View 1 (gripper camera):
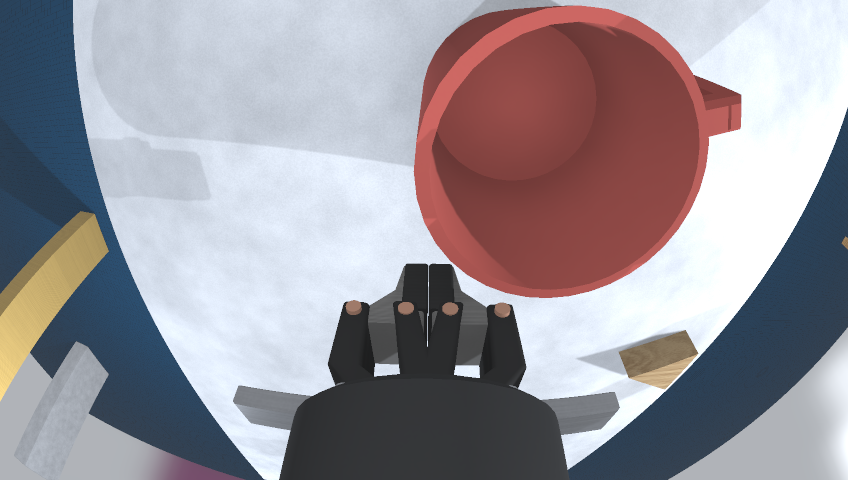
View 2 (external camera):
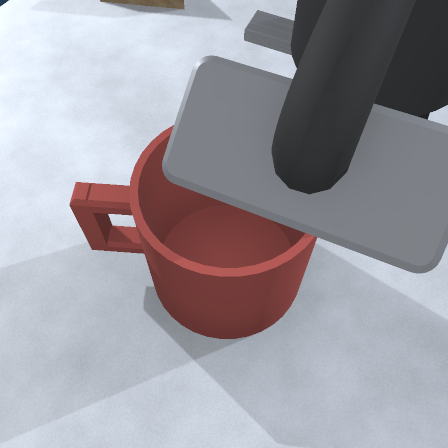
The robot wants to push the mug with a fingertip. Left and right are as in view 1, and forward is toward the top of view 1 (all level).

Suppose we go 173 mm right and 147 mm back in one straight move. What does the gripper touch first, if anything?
Nothing
